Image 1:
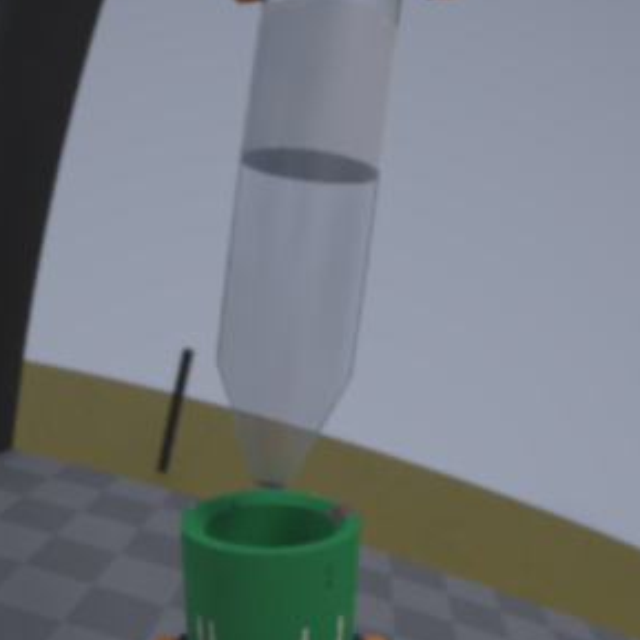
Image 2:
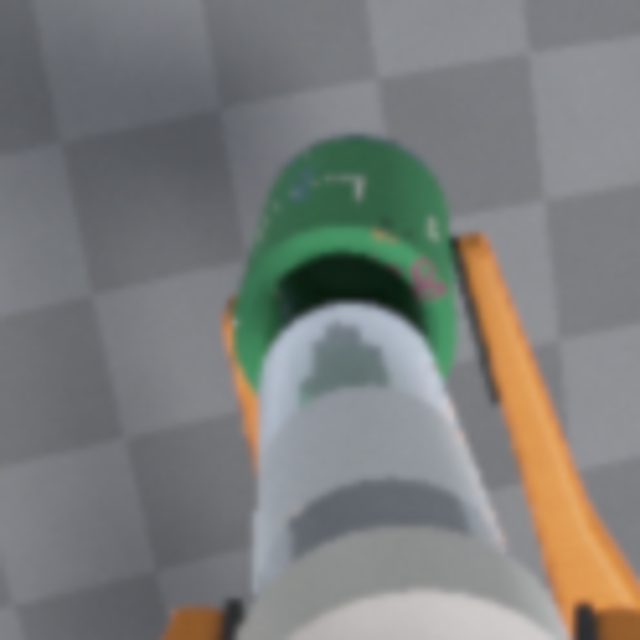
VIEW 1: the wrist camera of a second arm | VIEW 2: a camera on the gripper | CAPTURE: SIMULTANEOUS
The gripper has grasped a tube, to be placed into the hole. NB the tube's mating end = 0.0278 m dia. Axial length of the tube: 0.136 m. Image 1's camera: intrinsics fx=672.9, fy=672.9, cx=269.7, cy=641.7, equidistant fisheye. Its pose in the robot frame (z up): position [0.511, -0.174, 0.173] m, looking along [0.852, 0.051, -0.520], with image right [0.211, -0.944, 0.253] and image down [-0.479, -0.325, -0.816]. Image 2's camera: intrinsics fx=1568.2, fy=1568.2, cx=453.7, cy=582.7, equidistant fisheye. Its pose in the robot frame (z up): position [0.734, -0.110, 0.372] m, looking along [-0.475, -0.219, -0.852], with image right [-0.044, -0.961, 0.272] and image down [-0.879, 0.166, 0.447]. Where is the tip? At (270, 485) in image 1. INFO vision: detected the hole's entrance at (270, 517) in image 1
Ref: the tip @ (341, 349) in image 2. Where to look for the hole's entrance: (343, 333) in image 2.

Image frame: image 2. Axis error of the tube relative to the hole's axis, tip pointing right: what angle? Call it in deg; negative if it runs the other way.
-4.3
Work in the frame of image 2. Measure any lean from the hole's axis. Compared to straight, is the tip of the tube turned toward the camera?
No
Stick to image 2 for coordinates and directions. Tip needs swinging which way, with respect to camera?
Toward the camera.
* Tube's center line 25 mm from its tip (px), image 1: (284, 368)
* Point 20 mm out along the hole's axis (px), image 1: (270, 427)
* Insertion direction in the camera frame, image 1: [0.00, 0.85, 0.52]
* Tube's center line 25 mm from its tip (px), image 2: (349, 392)
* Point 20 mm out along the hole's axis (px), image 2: (338, 379)
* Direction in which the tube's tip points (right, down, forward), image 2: [-0.11, -0.40, 0.91]
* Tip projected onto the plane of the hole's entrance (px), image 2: (343, 333)
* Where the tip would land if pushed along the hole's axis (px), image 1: (270, 517)
